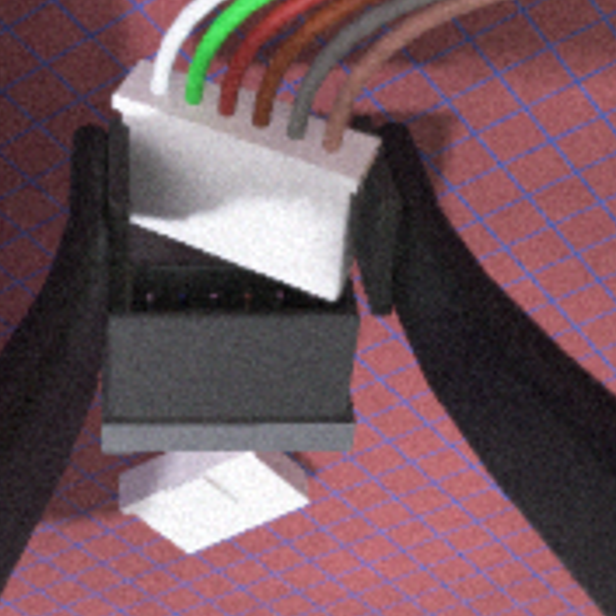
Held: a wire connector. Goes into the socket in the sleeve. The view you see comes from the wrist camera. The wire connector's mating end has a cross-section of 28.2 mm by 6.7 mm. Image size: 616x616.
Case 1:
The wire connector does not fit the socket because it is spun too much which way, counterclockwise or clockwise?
clockwise

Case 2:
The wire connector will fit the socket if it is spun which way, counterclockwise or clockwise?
counterclockwise

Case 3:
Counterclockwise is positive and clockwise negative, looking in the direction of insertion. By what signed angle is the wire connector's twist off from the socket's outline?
-28°

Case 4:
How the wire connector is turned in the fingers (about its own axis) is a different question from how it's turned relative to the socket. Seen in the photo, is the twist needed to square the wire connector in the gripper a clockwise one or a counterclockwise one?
It's a counterclockwise twist.

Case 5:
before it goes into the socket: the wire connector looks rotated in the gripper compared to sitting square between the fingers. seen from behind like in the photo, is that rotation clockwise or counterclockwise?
clockwise

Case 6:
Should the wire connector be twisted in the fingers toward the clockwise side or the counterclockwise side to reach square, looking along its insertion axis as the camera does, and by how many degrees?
the counterclockwise side, 28 degrees
